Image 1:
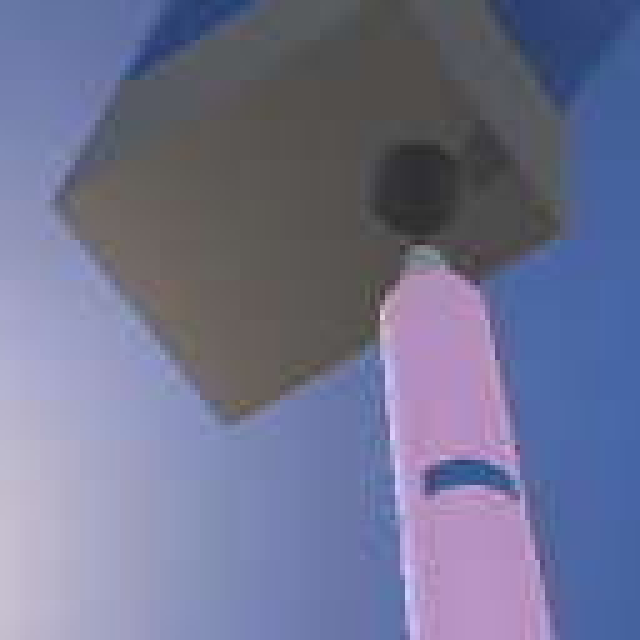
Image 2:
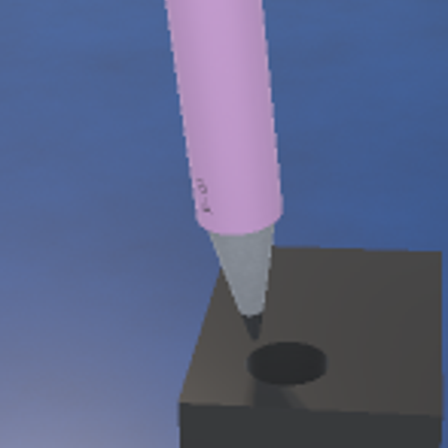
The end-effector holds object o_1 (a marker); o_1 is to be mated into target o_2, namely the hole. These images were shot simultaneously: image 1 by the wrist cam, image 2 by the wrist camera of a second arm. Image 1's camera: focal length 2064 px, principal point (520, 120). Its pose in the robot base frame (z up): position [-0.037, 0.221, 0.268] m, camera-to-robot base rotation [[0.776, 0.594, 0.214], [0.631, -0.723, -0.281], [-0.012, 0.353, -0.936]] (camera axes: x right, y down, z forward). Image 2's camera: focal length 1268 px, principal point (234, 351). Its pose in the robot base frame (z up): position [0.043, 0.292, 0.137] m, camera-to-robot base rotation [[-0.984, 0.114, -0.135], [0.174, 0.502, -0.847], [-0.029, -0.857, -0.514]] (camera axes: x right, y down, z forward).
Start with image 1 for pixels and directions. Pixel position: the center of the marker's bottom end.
(421, 240)
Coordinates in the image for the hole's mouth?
(417, 189)
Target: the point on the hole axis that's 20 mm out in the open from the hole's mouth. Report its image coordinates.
(406, 258)
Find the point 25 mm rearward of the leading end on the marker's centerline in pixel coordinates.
(435, 334)
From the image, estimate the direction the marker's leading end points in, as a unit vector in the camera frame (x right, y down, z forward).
[-0.11, -0.35, 0.93]
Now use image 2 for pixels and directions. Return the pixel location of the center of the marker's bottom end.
(255, 338)
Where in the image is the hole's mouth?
(287, 363)
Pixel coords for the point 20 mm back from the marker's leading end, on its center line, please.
(240, 221)
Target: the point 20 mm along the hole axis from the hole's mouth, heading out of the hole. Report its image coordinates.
(286, 239)
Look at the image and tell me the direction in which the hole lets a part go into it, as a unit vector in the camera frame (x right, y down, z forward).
[0.03, 0.86, 0.51]
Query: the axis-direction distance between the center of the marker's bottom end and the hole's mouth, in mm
2.4
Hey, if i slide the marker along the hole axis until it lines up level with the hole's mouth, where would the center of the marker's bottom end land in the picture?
(255, 352)
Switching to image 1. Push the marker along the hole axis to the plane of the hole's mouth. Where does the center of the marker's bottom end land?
(422, 232)
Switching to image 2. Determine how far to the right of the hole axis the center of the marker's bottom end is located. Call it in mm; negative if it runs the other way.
-4.7
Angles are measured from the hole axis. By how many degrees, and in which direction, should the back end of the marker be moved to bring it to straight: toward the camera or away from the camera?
5°, away from the camera
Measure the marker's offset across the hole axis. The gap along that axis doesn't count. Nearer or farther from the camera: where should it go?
nearer
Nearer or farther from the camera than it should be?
farther
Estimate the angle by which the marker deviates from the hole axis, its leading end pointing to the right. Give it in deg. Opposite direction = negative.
4
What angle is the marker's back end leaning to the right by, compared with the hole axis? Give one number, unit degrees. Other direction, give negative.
-4
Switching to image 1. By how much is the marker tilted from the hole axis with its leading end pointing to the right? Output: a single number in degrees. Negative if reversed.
-7
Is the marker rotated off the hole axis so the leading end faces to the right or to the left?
left
